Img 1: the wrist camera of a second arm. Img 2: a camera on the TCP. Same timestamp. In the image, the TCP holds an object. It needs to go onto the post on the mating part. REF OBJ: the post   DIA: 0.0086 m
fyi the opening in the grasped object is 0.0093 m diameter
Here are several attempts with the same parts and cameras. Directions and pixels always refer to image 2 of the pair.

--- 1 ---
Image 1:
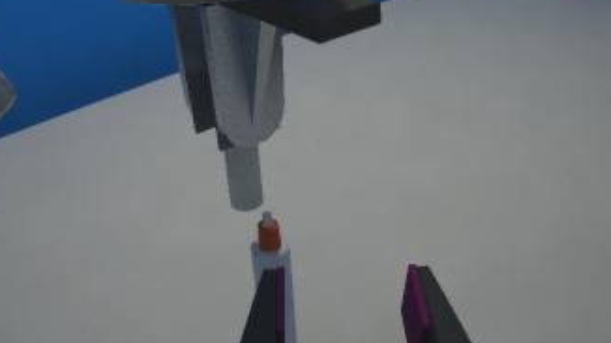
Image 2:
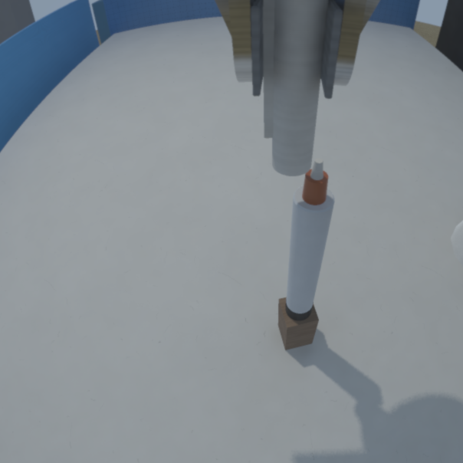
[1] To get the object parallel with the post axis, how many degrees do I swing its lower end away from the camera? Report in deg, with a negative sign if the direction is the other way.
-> 0
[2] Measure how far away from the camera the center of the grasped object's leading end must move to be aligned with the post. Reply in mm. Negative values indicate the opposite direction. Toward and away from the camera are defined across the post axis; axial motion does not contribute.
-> 4
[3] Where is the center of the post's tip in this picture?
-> (318, 160)
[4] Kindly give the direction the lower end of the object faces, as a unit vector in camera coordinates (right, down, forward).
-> [-0.03, 0.52, 0.85]

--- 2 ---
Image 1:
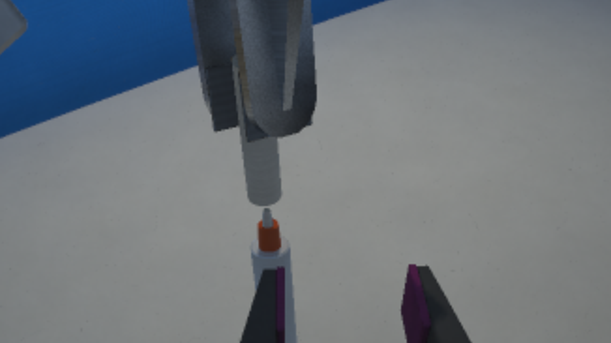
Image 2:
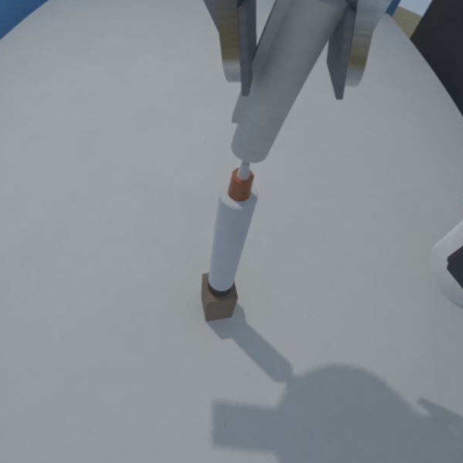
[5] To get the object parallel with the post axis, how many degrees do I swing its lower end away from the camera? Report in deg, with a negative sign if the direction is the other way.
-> -3
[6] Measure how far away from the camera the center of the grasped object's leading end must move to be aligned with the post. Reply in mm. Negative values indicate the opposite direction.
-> 0
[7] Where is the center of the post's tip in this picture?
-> (246, 162)
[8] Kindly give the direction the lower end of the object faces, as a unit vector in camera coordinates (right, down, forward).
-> [-0.35, 0.33, 0.88]

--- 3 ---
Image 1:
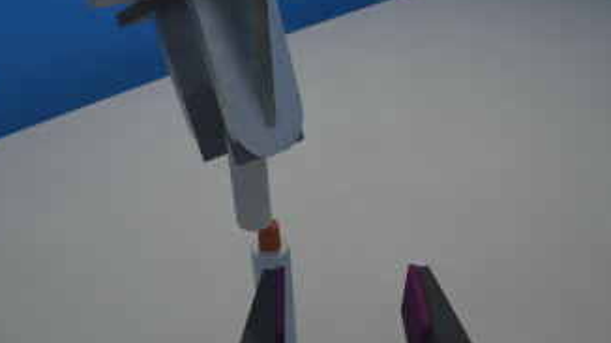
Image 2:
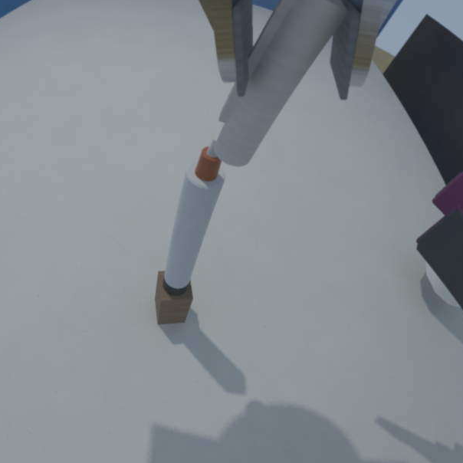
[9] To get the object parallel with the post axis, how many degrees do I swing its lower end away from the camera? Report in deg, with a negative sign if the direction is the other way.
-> -2
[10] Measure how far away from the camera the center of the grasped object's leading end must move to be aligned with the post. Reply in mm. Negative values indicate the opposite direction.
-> 8
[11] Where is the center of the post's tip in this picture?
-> (217, 139)
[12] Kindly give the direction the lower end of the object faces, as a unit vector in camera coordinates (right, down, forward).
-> [-0.47, 0.41, 0.78]

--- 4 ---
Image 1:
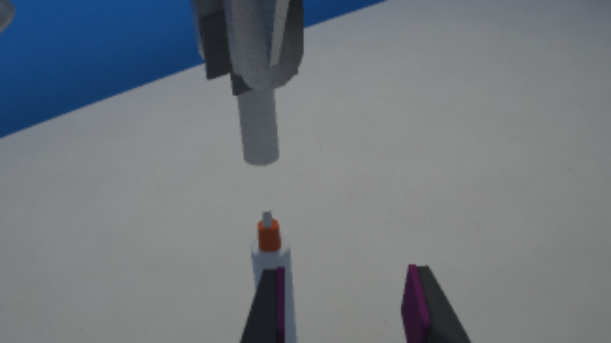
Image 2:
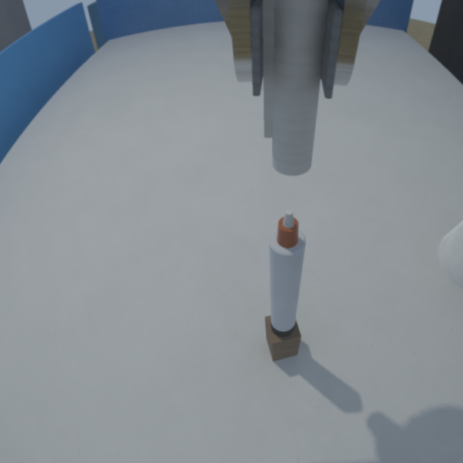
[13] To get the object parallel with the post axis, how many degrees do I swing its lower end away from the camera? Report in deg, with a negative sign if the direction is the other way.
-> 0
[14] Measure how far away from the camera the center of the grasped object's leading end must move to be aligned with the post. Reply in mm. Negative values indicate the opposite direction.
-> 0
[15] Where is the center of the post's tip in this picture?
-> (289, 212)
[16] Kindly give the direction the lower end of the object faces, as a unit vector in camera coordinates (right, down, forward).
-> [-0.03, 0.51, 0.86]
